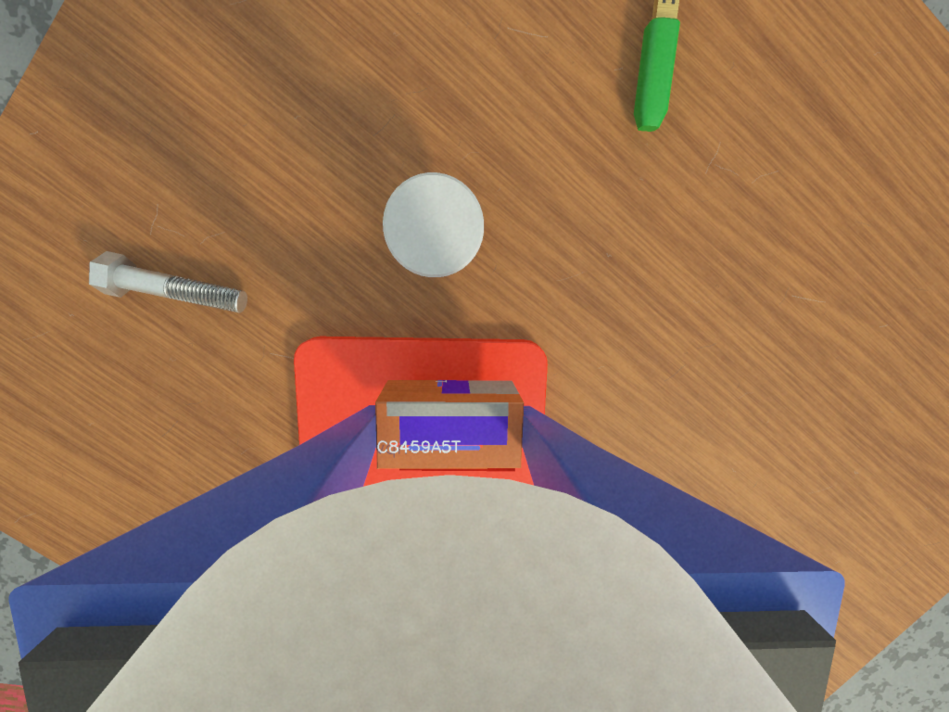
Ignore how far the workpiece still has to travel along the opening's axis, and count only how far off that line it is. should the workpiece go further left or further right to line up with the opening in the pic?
further right

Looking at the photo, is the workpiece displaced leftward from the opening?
Yes

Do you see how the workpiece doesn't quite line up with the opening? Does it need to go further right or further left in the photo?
It needs to go further right.

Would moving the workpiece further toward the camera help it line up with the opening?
No

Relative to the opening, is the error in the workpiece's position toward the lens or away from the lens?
Toward the lens

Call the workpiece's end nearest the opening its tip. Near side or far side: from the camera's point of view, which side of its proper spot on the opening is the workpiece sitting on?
Near side
